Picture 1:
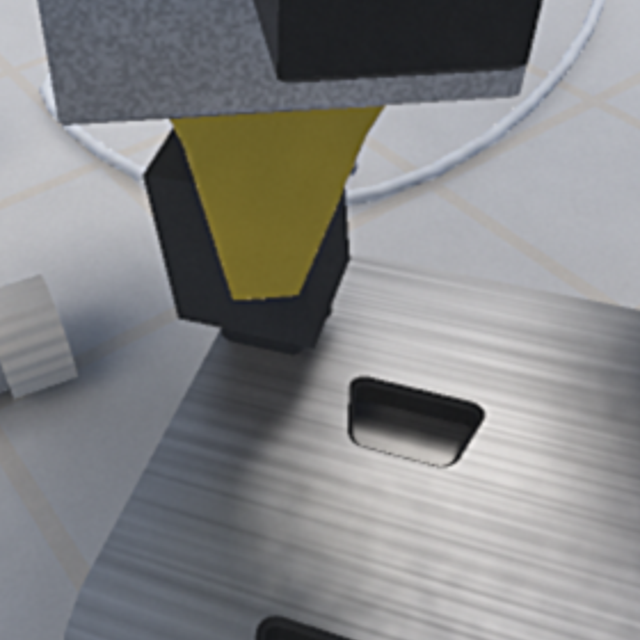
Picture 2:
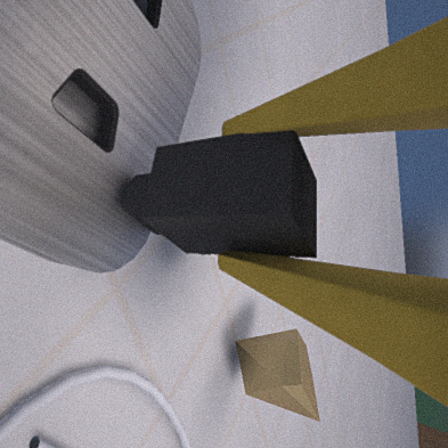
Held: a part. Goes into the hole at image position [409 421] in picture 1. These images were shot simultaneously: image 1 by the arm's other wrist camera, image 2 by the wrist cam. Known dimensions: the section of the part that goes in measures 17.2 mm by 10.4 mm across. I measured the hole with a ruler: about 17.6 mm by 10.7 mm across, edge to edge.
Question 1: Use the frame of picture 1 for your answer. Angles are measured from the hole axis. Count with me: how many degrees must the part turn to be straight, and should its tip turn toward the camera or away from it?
5 degrees, toward the camera.
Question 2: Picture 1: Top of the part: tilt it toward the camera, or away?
Away
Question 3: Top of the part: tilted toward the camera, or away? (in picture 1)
Toward
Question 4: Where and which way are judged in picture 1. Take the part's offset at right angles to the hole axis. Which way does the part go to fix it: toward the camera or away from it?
Toward the camera, 17 mm.
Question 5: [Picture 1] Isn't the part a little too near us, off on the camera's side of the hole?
No
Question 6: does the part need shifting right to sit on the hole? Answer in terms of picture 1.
yes
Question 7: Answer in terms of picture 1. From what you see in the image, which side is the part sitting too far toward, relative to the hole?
The left
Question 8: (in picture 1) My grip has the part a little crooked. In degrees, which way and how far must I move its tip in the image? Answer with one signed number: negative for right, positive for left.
4°
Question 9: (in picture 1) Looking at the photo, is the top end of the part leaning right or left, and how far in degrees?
Left, 4°
